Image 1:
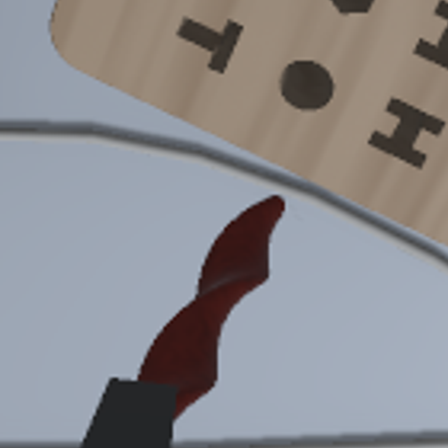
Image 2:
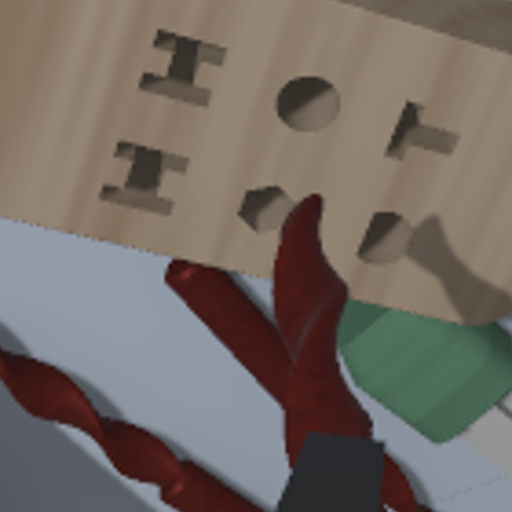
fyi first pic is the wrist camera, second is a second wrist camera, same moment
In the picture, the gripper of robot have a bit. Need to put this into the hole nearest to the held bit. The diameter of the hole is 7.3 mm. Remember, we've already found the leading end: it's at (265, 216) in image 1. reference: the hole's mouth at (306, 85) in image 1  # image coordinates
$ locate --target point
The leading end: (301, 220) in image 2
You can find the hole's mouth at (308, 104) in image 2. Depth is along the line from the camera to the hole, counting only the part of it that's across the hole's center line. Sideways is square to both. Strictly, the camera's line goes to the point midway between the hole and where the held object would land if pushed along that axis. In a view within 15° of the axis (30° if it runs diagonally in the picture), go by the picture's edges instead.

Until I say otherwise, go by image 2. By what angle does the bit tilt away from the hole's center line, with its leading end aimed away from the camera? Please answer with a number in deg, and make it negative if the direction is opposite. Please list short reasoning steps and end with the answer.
Leading end at (301, 220)
20 mm back along its center line: (319, 357)
If it were straight, that would be at (304, 357)
The difference has a component of 1.5 px away from the camera
At about 9.89 px/mm, that's 1.5 / 9.89 = 0.2 mm
Its tail end leans asin(0.2 / 20) = 1° that way, so its leading end points toward the camera
Final answer: -1
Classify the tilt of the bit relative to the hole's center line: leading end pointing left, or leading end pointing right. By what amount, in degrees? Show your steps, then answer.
Leading end at (301, 220)
20 mm back along its center line: (319, 357)
If it were straight, that would be at (304, 357)
The difference has a component of 14.7 px right
At about 12.6 px/mm, that's 14.7 / 12.6 = 1.2 mm
Its tail end leans asin(1.2 / 20) = 3° that way, so its leading end points left
Final answer: left, 3°
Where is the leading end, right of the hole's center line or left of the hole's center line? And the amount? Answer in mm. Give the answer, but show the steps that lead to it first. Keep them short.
Leading end at (301, 220), hole at (308, 104)
Gap along the axis ≈ 28.1 mm
Pushed straight in, it lands at (298, 83)
Its miss has a component of 9.1 px left
Scale that way ≈ 8.94 px/mm
Offset = 9.1 / 8.94 = 1.0 mm
Final answer: left, 1.0 mm
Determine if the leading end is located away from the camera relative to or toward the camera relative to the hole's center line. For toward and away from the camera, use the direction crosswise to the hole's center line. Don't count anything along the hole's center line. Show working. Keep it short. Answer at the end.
Image 2: leading end at (301, 220), hole at (308, 104)
Image 1: leading end at (265, 216), hole at (306, 85)
Let g be the gap along the axis, d the offset away from image 2's camera, and s the offset to the right in image 2
s ≈ -1.0 mm
In image 2 it looks 10.9 mm out along the axis: 0.47 g + 0.88 d + 0.01 s = 10.9
In image 1 it looks 14.8 mm out along the axis: 0.46 g - 0.84 d + 0.29 s = 14.8
Solving: g = 28.1 mm, d = -2.6 mm
Final answer: toward
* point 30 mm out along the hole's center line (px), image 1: (252, 203)
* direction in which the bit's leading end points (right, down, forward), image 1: [0.24, -0.36, 0.90]
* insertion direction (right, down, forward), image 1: [0.18, -0.37, 0.91]
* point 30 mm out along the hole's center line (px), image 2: (313, 255)
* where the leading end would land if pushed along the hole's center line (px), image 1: (313, 104)
